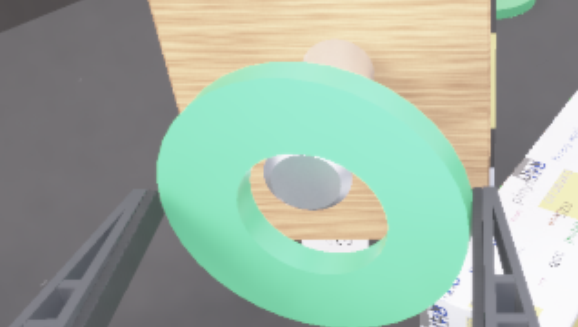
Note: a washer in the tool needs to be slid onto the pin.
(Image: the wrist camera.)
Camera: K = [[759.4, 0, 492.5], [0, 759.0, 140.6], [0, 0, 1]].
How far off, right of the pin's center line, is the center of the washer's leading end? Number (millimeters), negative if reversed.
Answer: +3.8
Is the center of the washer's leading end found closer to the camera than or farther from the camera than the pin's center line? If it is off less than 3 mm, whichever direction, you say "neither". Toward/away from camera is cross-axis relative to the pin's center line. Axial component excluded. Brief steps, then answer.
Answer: Leading end at (322, 196), pin at (306, 182)
Gap along the axis ≈ 22.5 mm
Pushed straight on, it lands at (340, 127)
Its miss has a component of 62.2 px closer to the camera
Scale that way ≈ 3.76 px/mm
Offset = 62.2 / 3.76 = 16.5 mm
Answer: Closer
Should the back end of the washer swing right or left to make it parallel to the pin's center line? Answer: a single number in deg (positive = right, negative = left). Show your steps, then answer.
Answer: Leading end at (322, 196)
10 mm back along its center line: (304, 232)
If it were straight, that would be at (313, 233)
The difference has a component of 9.3 px left
At about 5.97 px/mm, that's 9.3 / 5.97 = 1.6 mm
Its back end leans asin(1.6 / 10) = 9° that way, so its leading end points right
Answer: +9
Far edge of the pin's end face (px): (299, 208)
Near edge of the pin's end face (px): (313, 156)
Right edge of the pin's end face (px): (340, 191)
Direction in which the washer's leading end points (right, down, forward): [0.14, -0.56, 0.82]
